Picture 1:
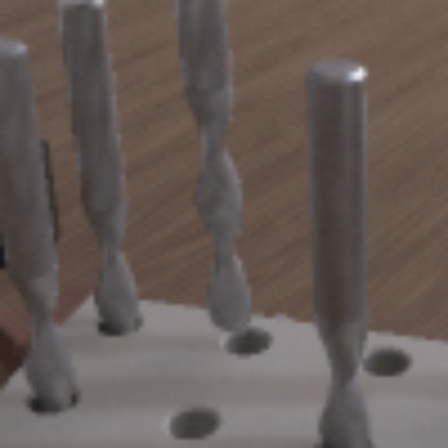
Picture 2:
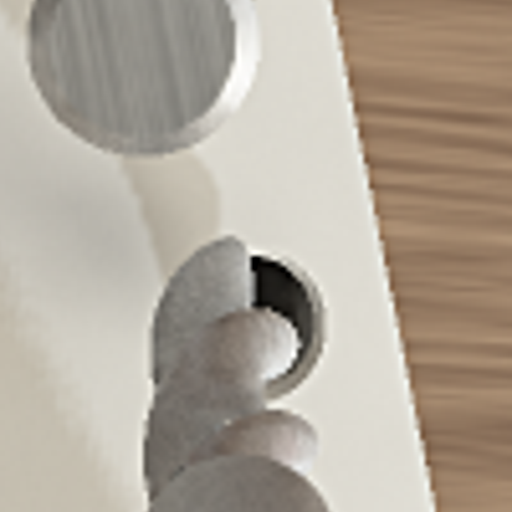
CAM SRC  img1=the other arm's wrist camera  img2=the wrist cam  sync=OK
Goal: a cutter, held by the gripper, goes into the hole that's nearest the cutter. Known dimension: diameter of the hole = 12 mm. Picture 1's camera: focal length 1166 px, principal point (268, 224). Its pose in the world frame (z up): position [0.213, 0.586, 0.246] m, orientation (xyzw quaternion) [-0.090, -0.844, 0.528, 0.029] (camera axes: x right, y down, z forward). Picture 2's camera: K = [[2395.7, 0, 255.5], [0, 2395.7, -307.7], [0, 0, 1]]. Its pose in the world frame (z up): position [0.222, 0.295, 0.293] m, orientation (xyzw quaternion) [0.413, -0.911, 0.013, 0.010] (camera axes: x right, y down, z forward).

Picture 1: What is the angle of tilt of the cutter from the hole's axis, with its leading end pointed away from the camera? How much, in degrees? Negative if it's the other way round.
-1
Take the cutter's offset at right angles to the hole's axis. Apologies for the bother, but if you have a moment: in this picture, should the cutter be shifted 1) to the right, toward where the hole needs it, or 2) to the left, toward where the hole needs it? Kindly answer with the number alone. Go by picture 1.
1
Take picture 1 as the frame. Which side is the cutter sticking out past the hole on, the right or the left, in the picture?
left
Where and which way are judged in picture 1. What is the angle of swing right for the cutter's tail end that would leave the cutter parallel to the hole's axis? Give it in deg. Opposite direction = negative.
1
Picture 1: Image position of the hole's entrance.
(246, 341)
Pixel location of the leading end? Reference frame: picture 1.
(230, 326)
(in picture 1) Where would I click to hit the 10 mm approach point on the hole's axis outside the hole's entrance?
(244, 308)
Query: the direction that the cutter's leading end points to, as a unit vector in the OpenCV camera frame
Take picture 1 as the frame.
[0.07, 0.90, 0.43]
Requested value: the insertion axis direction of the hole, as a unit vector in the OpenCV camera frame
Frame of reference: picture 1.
[0.05, 0.90, 0.44]
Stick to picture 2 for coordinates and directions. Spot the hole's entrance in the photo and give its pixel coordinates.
(246, 325)
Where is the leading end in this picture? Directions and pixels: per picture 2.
(221, 303)
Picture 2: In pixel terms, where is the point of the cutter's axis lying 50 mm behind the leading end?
(232, 470)
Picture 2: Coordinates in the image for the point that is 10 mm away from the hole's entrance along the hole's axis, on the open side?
(249, 355)
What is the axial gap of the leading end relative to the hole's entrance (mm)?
5.0 mm
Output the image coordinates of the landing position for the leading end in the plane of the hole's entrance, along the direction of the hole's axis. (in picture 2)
(220, 290)
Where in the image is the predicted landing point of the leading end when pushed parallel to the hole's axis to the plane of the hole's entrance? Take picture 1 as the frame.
(231, 342)
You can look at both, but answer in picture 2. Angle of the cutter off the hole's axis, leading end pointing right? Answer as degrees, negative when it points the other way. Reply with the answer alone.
0
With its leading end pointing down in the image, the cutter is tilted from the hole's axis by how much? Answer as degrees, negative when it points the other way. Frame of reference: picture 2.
1
